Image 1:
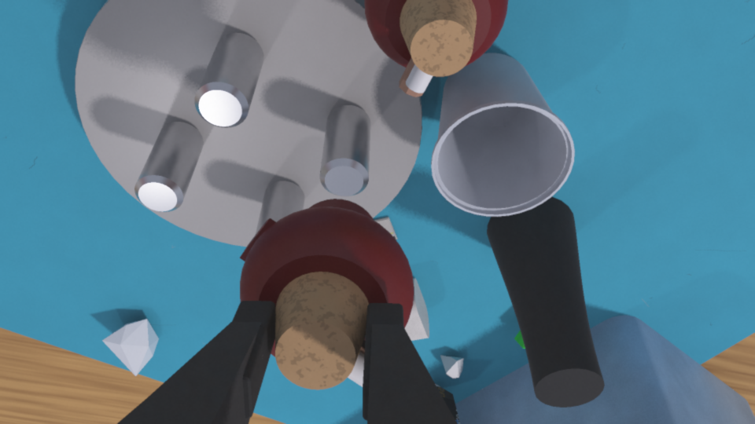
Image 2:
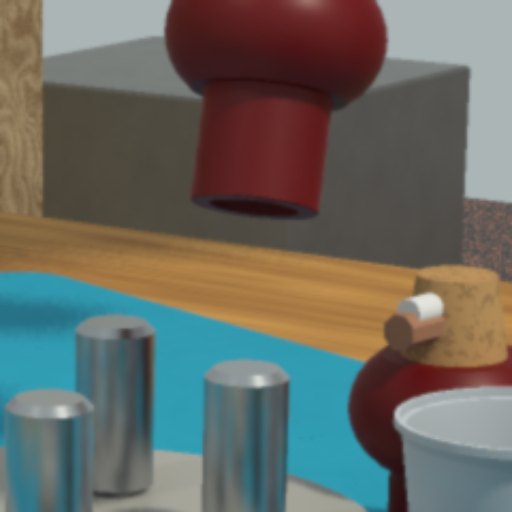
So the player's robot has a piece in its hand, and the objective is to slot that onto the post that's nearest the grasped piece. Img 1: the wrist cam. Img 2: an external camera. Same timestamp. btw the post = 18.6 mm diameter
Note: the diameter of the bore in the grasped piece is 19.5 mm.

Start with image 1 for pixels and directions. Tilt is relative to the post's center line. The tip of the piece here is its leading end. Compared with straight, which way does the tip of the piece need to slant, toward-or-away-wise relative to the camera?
Toward the camera
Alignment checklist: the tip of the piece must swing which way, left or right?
left
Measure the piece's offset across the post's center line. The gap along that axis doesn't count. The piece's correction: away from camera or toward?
Away from the camera.
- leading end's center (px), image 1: (337, 237)
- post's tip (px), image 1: (344, 181)
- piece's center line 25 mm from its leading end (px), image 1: (330, 271)
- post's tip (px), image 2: (247, 367)
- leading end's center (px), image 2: (254, 207)
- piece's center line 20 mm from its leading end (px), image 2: (265, 116)
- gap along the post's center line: 35 mm
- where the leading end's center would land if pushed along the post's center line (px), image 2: (250, 363)
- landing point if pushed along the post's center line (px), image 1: (342, 173)
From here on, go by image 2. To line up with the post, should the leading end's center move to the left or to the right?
left
